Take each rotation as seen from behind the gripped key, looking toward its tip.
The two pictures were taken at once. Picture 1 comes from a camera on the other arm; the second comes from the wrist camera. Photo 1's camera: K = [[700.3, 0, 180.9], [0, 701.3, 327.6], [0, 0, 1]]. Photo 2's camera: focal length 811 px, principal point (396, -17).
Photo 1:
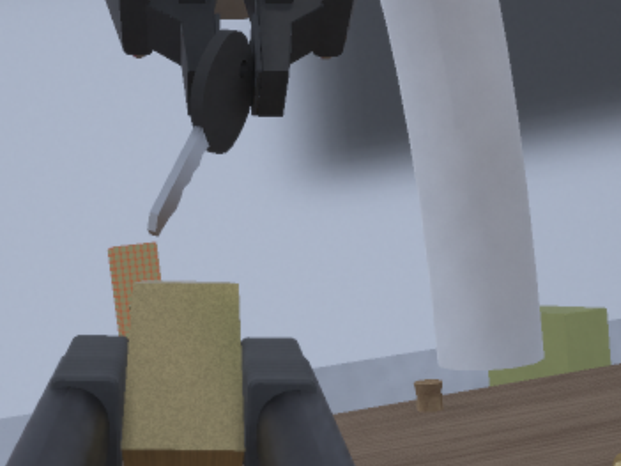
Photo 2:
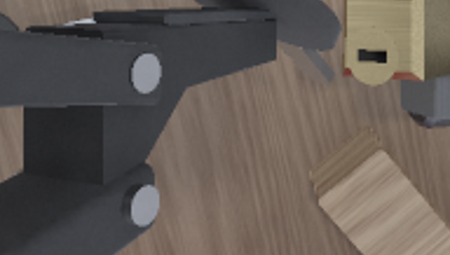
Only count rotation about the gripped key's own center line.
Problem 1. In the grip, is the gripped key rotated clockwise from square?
Yes
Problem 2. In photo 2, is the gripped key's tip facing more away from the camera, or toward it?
Away
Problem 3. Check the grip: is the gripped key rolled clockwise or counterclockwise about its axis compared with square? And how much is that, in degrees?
Clockwise, 17°
